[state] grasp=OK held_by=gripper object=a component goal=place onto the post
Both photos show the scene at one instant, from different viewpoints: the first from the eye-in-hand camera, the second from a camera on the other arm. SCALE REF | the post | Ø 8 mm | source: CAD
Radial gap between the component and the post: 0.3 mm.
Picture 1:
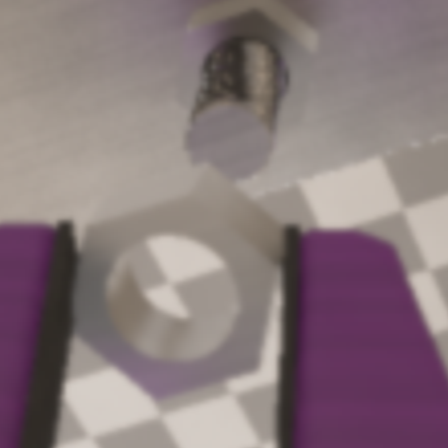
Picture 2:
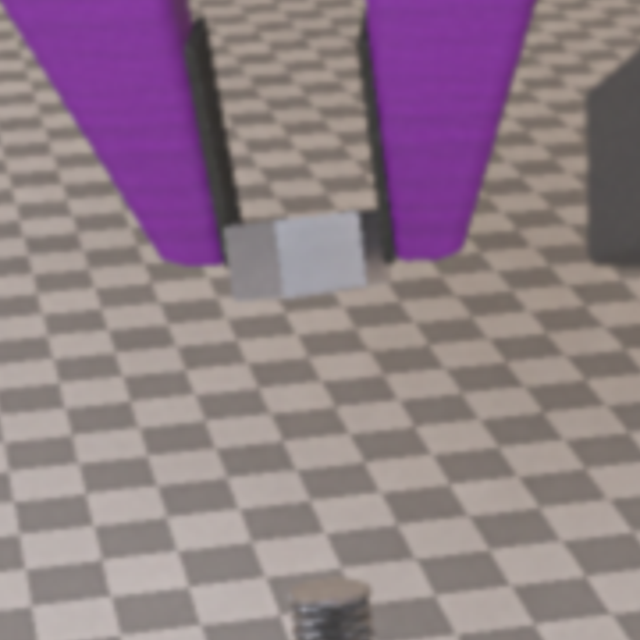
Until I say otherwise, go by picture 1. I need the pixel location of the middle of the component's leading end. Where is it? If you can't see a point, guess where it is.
(191, 260)
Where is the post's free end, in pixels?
(228, 144)
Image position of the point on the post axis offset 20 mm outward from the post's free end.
(204, 248)
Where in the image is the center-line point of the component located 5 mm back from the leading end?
(177, 288)
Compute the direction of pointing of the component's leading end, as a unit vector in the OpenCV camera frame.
[0.12, -0.23, 0.97]
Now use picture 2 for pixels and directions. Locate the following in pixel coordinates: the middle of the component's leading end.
(313, 293)
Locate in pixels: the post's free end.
(329, 589)
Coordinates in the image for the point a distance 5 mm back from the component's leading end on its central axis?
(306, 237)
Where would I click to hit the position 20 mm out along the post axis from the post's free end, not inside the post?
(314, 377)
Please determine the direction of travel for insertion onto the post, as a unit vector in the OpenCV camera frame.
[0.06, 0.96, 0.27]
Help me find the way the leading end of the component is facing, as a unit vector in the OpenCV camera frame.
[0.12, 0.98, 0.17]
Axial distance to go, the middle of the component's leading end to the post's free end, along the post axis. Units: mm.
27 mm
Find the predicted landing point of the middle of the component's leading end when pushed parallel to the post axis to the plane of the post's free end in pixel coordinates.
(333, 580)
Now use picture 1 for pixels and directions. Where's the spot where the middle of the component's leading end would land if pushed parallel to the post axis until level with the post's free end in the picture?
(228, 115)
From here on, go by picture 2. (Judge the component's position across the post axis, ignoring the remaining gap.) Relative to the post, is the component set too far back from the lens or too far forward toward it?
Too far back from the lens, 3 mm.
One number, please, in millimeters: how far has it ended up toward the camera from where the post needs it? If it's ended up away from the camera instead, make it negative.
-3 mm
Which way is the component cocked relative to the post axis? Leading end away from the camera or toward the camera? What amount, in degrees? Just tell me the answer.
Toward, 6°
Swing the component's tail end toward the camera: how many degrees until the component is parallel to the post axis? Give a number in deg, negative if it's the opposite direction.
+6
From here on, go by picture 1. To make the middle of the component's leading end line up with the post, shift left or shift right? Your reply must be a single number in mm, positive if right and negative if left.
+1
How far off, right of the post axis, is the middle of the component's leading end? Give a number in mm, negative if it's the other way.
-1
